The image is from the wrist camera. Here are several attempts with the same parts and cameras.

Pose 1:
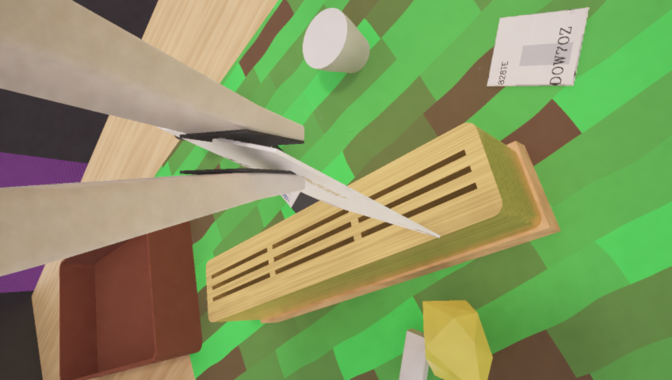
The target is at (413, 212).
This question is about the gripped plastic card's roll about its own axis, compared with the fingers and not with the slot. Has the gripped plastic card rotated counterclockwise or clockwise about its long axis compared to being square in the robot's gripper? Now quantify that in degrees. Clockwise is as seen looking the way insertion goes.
12° clockwise

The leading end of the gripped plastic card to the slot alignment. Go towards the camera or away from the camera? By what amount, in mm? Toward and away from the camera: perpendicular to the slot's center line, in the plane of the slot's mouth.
11 mm towards

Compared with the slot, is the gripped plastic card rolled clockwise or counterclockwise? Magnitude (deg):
33° clockwise
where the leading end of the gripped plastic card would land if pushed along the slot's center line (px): (389, 221)

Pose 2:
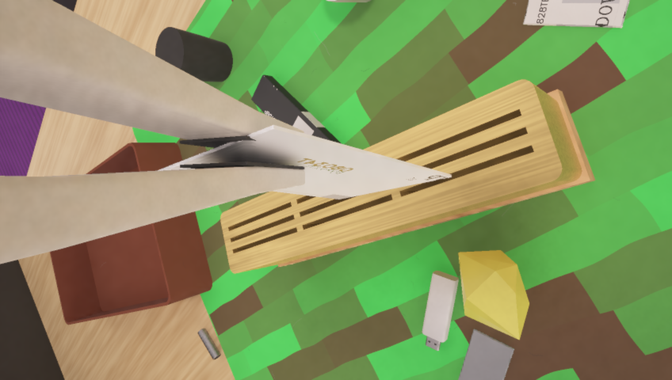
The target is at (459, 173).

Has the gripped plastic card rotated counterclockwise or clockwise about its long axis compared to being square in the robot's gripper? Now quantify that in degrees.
9° counterclockwise

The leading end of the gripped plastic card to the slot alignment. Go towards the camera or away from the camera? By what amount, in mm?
25 mm towards

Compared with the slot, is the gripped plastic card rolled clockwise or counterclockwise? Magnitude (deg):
8° clockwise
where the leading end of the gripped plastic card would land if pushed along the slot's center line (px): (403, 188)

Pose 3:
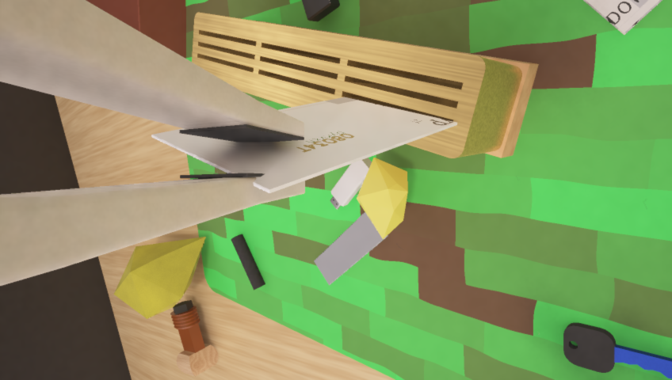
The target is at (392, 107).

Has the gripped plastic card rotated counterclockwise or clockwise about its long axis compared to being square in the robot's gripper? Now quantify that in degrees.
19° clockwise

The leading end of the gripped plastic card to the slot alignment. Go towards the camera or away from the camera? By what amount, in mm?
5 mm away

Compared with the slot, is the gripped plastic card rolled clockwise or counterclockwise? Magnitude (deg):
2° counterclockwise
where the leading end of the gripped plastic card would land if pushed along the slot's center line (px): (402, 109)

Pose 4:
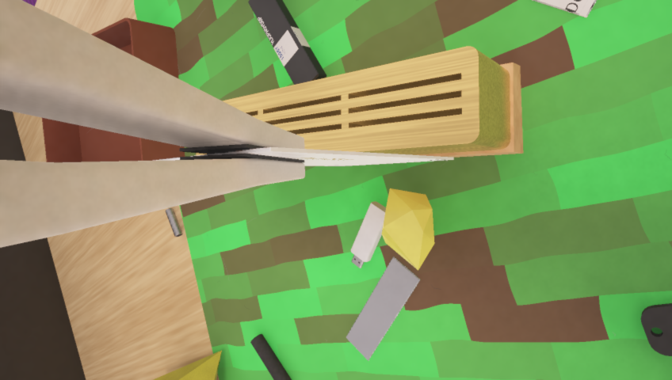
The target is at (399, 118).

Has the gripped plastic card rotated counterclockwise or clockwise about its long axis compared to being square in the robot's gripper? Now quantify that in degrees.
0°

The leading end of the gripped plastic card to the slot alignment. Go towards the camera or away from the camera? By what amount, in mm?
7 mm away

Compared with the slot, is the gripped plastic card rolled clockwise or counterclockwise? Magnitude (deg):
0°
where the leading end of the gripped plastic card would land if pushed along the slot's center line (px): (406, 163)
